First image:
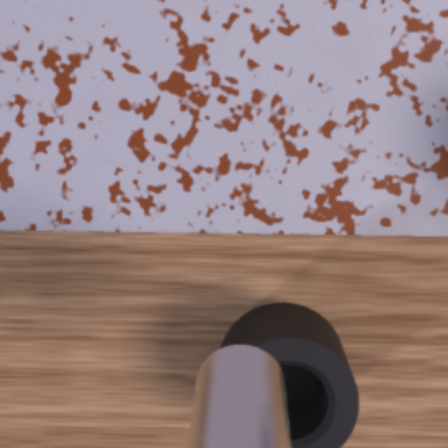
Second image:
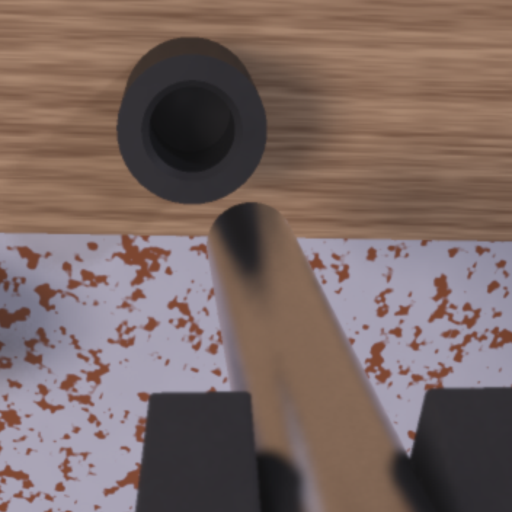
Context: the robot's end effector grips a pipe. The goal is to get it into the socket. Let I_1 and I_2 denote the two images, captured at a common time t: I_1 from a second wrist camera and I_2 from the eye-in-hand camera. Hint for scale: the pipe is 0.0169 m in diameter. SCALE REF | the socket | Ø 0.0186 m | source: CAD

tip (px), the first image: (240, 386)
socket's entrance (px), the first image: (287, 406)
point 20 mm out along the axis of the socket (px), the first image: (293, 444)
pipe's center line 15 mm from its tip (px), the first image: (239, 422)
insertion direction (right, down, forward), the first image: [0.00, -0.33, 0.95]
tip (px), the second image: (250, 244)
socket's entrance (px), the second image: (192, 131)
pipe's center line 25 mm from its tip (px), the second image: (263, 285)
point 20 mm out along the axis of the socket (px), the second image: (194, 154)
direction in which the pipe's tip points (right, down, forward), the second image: [-0.05, -0.35, 0.94]
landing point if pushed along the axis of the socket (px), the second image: (240, 203)
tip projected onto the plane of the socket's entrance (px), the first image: (239, 339)

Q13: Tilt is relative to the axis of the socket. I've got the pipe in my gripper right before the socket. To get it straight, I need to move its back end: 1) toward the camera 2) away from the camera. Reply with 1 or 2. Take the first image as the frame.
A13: 1

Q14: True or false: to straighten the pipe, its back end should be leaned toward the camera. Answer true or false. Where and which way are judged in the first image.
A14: true

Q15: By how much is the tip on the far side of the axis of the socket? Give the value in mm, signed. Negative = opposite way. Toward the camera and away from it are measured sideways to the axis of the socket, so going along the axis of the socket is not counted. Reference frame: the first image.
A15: -16.6

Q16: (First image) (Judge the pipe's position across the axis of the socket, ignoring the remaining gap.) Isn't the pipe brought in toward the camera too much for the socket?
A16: Yes

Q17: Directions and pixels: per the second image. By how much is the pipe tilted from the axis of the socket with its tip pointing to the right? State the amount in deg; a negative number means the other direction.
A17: -1
